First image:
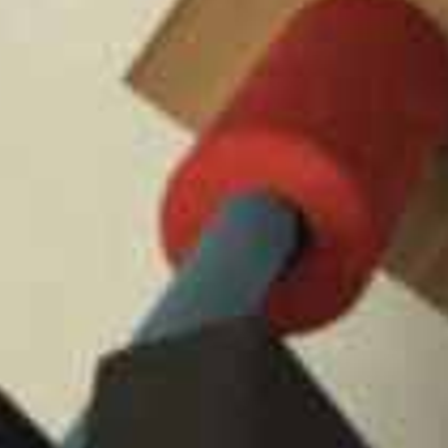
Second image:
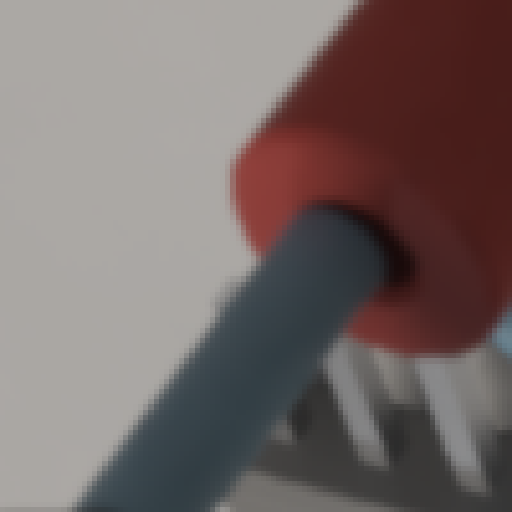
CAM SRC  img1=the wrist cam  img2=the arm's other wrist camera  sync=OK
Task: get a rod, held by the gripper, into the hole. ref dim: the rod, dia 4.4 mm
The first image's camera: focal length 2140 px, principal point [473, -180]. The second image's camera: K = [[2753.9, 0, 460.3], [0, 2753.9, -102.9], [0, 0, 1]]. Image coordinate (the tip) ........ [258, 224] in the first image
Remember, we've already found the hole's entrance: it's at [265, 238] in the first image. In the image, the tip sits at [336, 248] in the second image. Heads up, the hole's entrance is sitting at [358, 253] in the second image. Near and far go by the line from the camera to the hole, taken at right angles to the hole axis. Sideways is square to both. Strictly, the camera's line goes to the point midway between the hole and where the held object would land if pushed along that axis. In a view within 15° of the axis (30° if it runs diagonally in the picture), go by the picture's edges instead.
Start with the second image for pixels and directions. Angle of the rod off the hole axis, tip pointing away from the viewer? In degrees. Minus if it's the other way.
0.2
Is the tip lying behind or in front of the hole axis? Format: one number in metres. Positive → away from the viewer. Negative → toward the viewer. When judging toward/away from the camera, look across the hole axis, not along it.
0.000
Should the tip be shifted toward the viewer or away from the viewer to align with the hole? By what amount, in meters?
0.000 m
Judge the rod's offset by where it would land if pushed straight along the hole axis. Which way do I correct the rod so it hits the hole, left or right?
right
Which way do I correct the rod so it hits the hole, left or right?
right
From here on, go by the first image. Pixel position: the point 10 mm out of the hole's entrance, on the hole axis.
[210, 325]
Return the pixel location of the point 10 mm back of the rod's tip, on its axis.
[203, 310]
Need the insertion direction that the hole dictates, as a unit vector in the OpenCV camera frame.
[0.19, -0.26, 0.95]
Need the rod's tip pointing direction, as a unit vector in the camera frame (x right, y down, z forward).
[0.18, -0.26, 0.95]
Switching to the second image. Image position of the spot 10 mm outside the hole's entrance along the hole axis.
[227, 434]
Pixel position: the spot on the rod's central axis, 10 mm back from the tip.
[204, 428]
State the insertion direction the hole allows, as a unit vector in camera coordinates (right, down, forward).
[0.47, -0.60, 0.64]
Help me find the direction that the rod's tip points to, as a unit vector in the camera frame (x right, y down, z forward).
[0.47, -0.60, 0.64]
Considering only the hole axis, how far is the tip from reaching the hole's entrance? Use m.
0.000 m
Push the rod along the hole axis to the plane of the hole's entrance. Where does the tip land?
[338, 246]
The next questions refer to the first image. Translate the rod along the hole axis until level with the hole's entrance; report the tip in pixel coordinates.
[259, 223]
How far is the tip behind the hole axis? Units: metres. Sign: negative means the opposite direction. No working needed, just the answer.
-0.001
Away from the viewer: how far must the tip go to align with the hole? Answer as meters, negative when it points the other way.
0.001
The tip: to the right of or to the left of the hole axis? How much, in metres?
left, 0.001 m
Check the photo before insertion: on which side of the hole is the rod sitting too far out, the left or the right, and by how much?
The left, 1 mm
